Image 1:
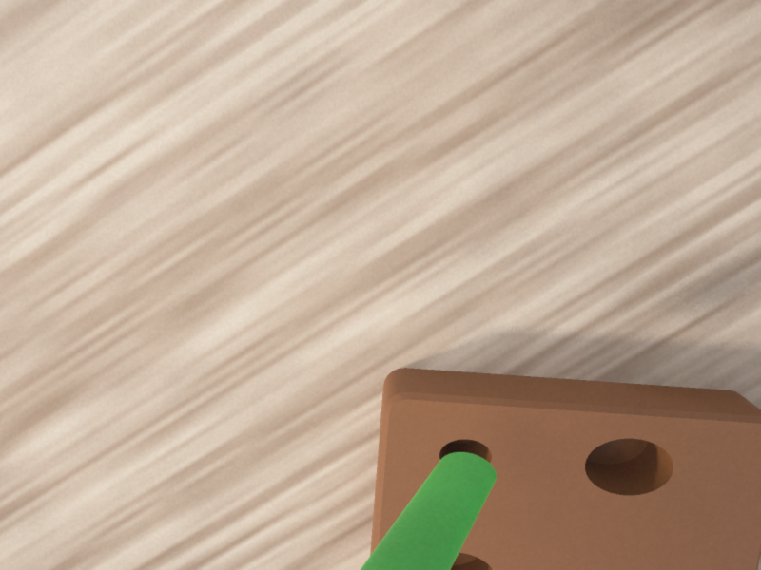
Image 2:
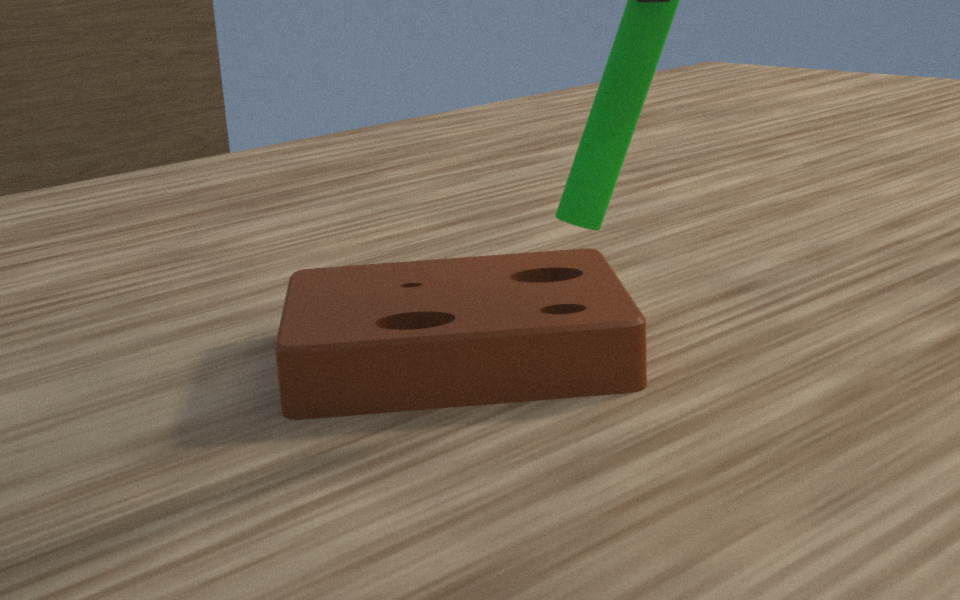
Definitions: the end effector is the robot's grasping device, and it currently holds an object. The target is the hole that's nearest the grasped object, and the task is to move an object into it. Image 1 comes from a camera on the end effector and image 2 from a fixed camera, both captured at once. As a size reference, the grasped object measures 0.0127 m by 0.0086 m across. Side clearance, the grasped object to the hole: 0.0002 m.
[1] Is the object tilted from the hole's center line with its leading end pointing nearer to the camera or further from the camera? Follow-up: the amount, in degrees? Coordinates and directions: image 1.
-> 8° further
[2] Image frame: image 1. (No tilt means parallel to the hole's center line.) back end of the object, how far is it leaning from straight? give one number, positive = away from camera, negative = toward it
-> -8°
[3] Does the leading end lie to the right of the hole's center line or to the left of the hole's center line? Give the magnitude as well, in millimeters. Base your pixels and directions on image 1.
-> 1 mm left
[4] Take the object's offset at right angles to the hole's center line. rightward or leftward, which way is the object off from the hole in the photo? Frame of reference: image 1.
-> leftward
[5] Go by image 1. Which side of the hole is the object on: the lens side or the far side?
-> the lens side
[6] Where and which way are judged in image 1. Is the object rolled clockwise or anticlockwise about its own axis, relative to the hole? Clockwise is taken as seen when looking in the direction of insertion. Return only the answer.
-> Anticlockwise
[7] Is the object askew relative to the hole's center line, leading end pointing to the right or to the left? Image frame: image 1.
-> Right
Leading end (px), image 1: (466, 471)
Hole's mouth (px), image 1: (465, 456)
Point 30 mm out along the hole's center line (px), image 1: (481, 518)
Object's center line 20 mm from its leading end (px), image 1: (441, 512)
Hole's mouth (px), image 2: (562, 309)
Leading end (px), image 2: (577, 222)
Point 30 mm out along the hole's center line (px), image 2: (559, 203)
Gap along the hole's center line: 27 mm
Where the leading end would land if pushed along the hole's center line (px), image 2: (580, 317)
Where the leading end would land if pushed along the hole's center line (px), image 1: (454, 423)
